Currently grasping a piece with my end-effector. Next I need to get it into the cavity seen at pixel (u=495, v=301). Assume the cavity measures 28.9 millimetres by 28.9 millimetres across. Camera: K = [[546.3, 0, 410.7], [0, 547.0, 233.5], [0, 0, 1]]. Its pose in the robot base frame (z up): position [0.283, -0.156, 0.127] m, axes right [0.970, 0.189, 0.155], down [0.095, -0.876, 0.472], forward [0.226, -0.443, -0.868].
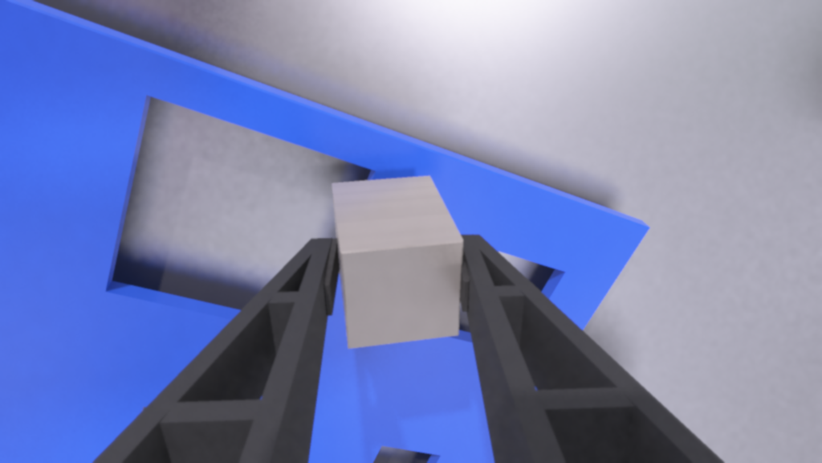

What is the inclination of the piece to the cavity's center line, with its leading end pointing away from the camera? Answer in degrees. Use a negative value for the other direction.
-1.4

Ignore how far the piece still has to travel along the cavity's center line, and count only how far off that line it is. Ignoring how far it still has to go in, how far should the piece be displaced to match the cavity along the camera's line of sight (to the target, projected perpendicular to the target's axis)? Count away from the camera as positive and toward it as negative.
+38.9 mm

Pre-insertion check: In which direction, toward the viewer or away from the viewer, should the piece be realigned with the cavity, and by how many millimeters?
Away from the viewer, 38.9 mm

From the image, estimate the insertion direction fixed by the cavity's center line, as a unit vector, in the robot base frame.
[0.00, 0.00, -1.00]

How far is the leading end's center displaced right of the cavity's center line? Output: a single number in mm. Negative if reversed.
-18.4

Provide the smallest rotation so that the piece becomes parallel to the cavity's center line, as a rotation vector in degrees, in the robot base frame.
[-1, -1, 0]

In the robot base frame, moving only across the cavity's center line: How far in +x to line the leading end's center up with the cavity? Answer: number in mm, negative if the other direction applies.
35.8

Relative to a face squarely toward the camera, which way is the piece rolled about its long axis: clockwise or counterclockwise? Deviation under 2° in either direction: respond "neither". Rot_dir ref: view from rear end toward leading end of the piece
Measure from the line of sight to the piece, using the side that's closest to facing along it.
clockwise

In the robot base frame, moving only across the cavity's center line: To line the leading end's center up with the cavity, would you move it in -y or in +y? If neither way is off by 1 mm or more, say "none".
-y

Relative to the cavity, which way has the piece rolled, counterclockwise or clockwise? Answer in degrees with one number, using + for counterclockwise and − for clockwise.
23.2
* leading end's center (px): (382, 222)
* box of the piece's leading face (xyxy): [331, 175, 429, 266]
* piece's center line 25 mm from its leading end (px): (400, 285)
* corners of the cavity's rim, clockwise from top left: (471, 242), (565, 271), (516, 353), (425, 331)
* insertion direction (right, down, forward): [-0.16, -0.47, 0.87]
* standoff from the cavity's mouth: 7.3 mm
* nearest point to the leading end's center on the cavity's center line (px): (503, 318)
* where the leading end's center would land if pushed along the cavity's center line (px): (379, 208)
